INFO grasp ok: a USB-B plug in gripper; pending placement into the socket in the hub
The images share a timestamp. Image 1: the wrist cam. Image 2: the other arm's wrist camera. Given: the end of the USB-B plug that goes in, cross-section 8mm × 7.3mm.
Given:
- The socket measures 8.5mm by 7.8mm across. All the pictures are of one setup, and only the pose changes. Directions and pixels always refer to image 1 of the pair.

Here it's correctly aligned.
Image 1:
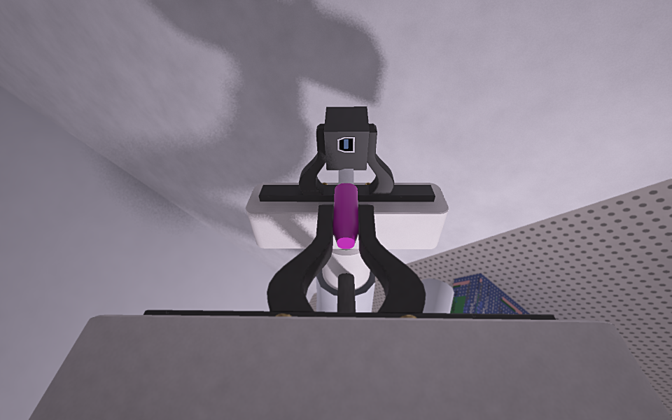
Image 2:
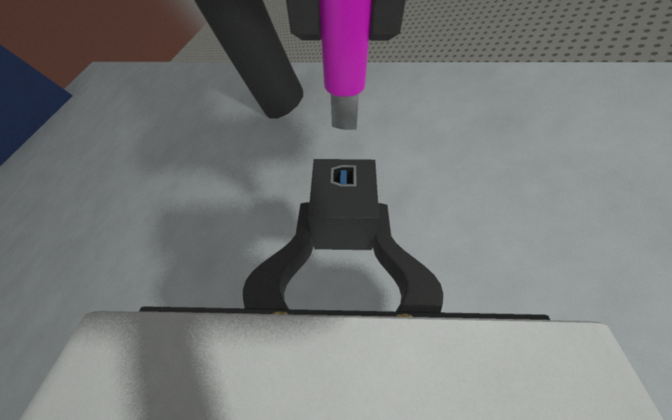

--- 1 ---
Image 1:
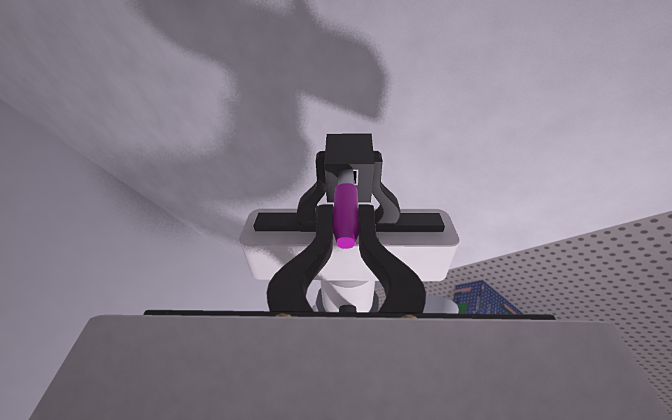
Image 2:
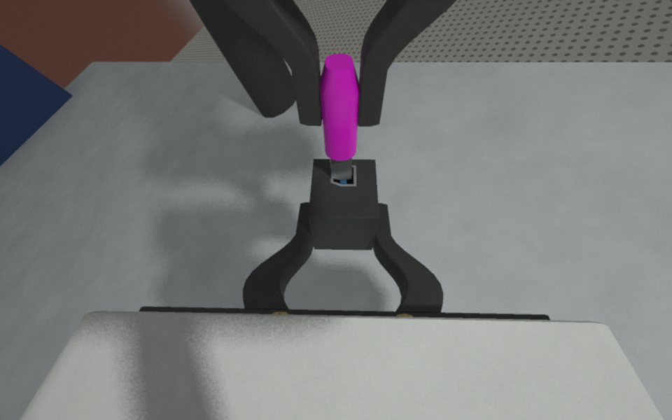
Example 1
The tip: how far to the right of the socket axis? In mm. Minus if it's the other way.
-1.1
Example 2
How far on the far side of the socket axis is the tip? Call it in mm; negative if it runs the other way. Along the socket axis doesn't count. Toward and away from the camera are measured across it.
-1.6
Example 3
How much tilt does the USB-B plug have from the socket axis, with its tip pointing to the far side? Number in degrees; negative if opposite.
0.2
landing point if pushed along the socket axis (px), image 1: (346, 175)
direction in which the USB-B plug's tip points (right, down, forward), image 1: [0.03, -0.75, 0.66]

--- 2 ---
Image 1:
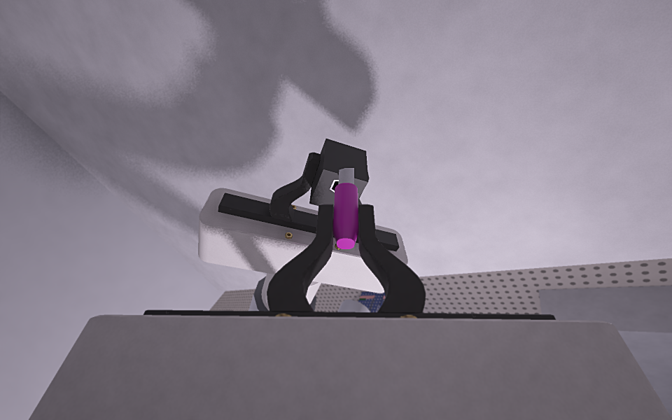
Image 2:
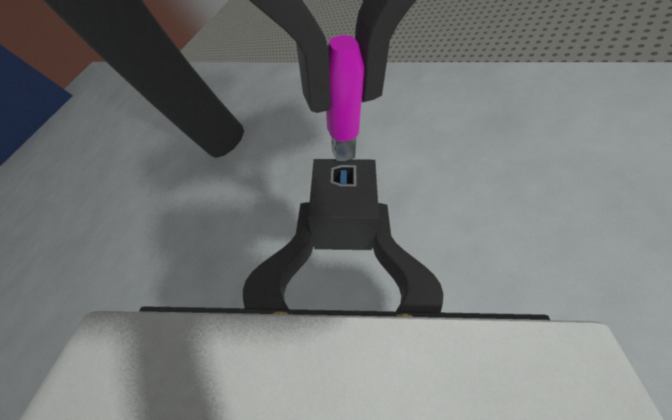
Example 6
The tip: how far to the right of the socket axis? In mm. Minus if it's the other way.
3.1
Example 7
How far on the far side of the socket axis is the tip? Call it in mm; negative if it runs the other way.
-9.9
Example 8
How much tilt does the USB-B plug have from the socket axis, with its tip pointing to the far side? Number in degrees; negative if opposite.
-1.2
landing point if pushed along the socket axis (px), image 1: (346, 172)
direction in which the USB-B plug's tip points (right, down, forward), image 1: [0.03, -0.78, 0.63]

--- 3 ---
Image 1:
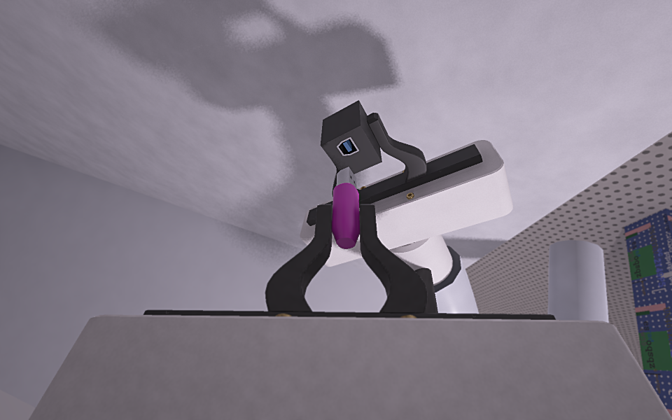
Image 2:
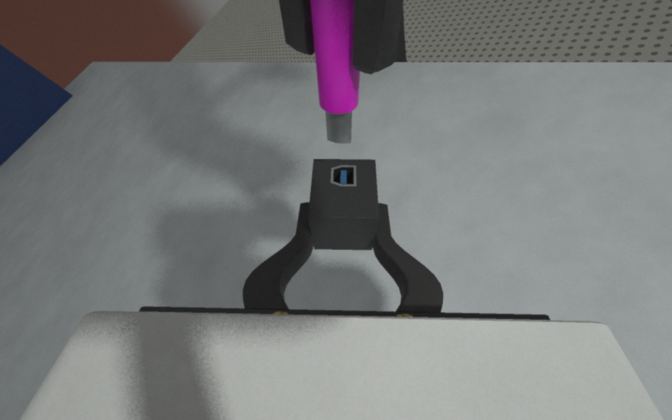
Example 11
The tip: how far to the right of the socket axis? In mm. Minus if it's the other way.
-0.8
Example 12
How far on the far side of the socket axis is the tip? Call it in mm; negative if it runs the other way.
1.4
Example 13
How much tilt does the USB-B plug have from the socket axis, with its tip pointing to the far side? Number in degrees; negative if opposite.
-0.2
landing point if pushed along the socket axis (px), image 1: (345, 149)
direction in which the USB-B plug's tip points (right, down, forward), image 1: [0.02, -0.76, 0.65]
